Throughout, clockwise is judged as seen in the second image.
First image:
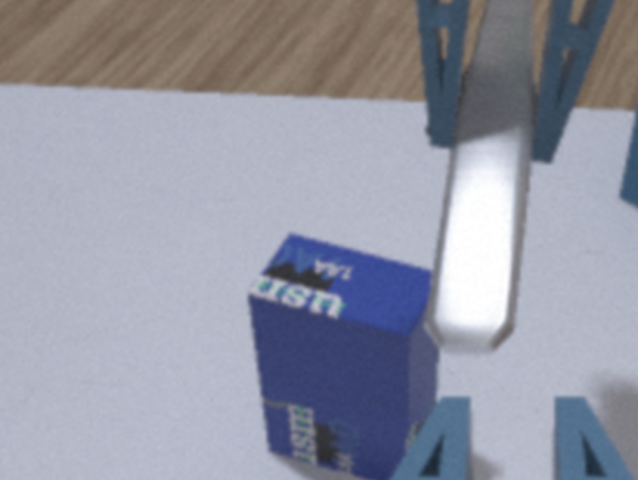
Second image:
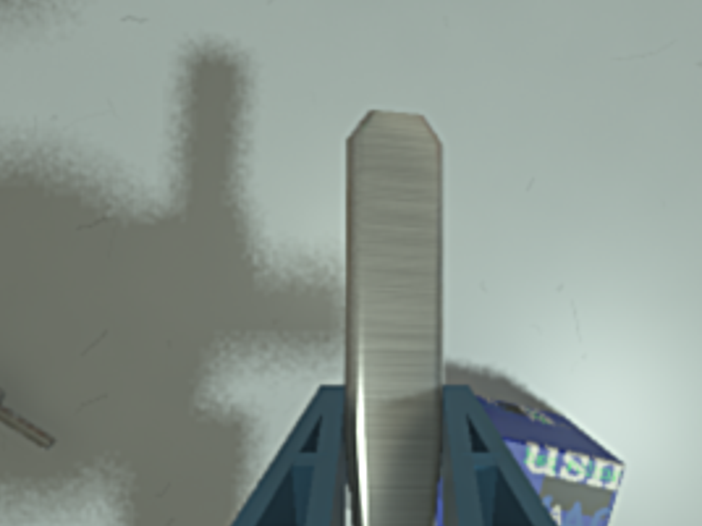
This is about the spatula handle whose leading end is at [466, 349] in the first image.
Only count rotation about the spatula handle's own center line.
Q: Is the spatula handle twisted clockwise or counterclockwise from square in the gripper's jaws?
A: Clockwise
